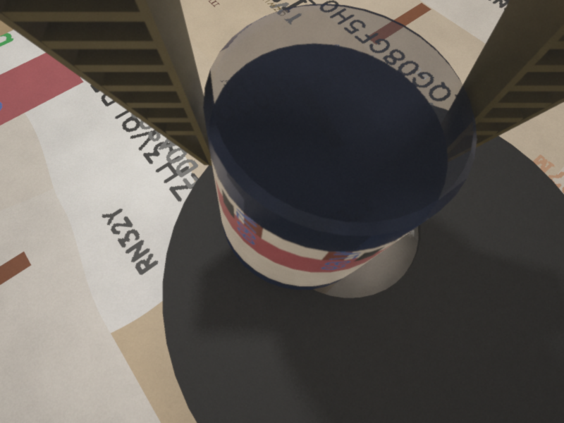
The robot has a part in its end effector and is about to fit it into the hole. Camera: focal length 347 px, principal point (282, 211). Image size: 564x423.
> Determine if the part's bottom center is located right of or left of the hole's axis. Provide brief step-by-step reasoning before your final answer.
Bottom at (299, 213), hole at (344, 221)
Gap along the axis ≈ 4.3 mm
Pushed straight in, it lands at (298, 217)
Its miss has a component of 44.7 px left
Scale that way ≈ 2.43 px/mm
Offset = 44.7 / 2.43 = 18.4 mm
Answer: Left
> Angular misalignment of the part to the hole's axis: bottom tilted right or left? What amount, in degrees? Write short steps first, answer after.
Bottom at (299, 213)
50 mm back along its center line: (326, 147)
If it were straight, that would be at (307, 140)
The difference has a component of 19.9 px right
At about 3.68 px/mm, that's 19.9 / 3.68 = 5.4 mm
Its rear end leans asin(5.4 / 50) = 6° that way, so its bottom points left
Answer: Left, 6°
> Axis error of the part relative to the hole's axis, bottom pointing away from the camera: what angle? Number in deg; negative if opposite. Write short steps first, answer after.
If it were straight, the part would be seen about 24° from end-on
It's seen about 23° from end-on
Its rear end leans 24 - 23 = 1° toward the camera, so its bottom points away from the camera
Answer: +1
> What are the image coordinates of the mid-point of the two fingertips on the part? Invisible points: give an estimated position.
(322, 156)
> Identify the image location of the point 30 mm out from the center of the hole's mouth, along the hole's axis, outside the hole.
(358, 187)
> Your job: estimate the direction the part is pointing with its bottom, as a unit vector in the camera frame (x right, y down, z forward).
[-0.10, 0.37, 0.93]
